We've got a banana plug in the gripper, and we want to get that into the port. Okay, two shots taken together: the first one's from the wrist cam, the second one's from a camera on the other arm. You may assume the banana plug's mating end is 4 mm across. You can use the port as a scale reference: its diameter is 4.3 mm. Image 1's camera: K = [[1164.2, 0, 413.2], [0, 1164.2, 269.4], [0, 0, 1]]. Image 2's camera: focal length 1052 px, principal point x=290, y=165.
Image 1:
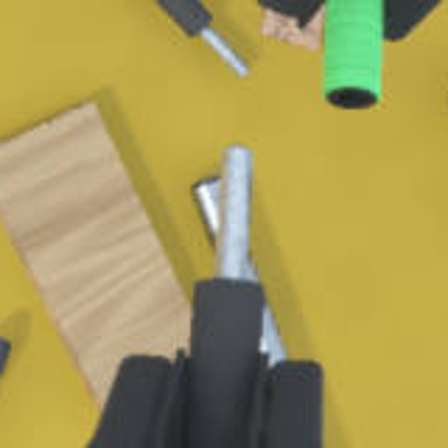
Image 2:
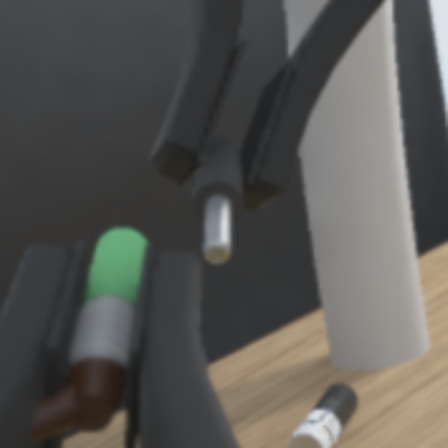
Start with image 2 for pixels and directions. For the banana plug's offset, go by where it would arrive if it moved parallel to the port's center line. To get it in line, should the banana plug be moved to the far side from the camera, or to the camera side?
To the camera side, 3.1 mm.

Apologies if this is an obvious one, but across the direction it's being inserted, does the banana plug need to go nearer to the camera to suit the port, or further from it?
nearer

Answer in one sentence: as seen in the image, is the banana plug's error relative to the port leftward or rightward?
Its error is rightward.

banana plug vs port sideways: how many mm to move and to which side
13.7 mm, left
